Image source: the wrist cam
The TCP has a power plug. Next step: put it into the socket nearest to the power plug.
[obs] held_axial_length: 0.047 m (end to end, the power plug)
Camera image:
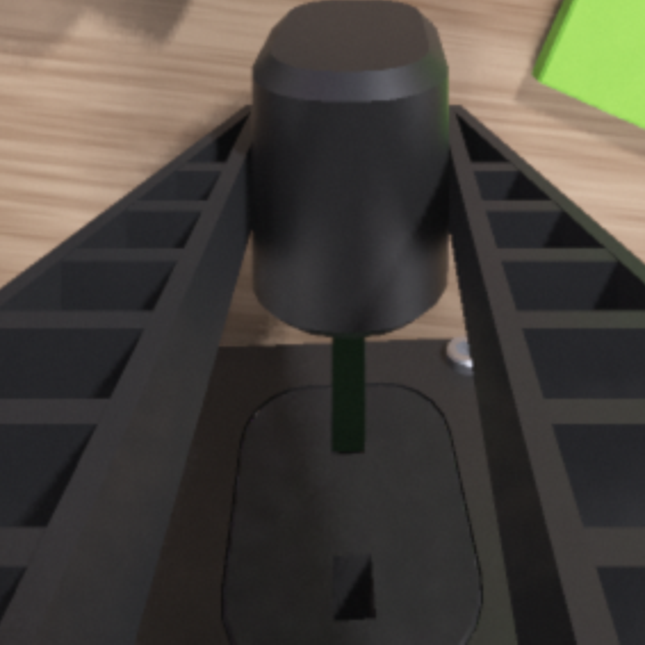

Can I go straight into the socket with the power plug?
No. Turn the power plug 5° counterclockwise, as seen from its rear end. Then slide it straight in.

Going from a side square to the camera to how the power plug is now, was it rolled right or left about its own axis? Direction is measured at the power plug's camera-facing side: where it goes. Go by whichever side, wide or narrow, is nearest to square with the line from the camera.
Left

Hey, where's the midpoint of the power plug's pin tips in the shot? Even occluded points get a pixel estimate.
[352, 364]

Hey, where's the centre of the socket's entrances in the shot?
[349, 501]

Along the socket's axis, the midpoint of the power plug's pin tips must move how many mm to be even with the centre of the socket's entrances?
19.5 mm

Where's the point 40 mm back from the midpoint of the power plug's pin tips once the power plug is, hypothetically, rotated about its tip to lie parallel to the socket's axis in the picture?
[358, 81]
